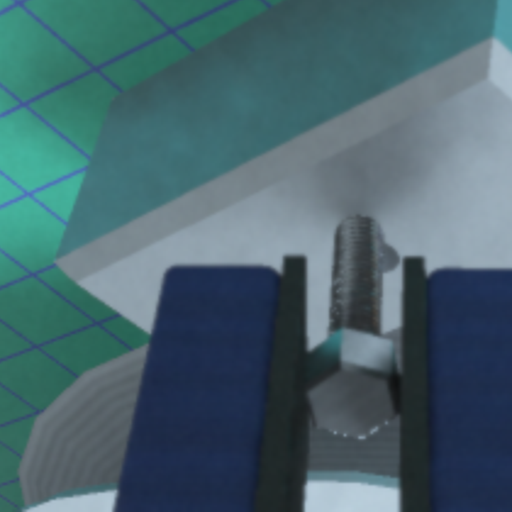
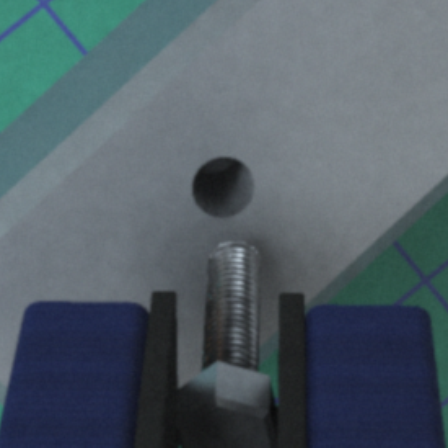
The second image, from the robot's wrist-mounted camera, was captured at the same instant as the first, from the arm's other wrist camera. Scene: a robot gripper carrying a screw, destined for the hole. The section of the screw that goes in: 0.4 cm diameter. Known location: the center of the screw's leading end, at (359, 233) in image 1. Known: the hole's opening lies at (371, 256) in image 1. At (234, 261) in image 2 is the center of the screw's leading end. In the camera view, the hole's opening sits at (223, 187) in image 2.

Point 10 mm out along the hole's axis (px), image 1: (352, 363)
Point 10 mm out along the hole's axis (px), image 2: (237, 233)
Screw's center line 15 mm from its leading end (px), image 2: (228, 401)
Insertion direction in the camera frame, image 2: [-0.13, -0.13, 0.98]
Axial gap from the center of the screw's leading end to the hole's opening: 2 mm
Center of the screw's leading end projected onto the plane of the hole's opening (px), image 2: (232, 253)
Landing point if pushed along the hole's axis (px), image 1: (362, 216)

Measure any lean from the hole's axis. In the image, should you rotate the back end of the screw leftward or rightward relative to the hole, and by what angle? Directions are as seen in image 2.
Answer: Rightward, 11°

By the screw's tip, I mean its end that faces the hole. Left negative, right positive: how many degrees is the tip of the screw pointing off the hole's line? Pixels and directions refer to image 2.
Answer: 11°

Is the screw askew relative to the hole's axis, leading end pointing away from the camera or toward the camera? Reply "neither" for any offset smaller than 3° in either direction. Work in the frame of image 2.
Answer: Toward

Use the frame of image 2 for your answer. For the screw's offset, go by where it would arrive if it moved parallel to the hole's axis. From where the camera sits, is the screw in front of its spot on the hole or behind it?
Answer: behind

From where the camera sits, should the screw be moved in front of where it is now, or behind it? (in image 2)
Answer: in front
